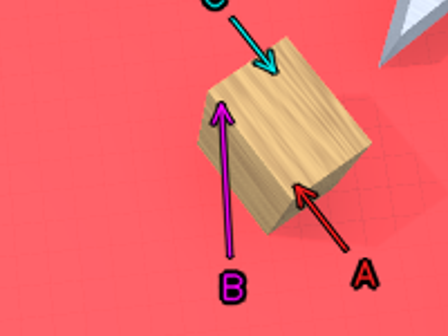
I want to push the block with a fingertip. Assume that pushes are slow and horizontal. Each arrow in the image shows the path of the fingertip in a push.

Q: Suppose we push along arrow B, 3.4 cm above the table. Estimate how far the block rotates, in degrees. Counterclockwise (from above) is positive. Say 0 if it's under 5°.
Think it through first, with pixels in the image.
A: The push goes from (230, 256) to (221, 105).
In the image, it goes mostly up.
The center of mass is at (276, 143). Projected to the push's height, it's at (279, 136).
The push's line passes left of the center of mass.
Pushing up, left of the center of mass, turns it clockwise.
Answer: -22
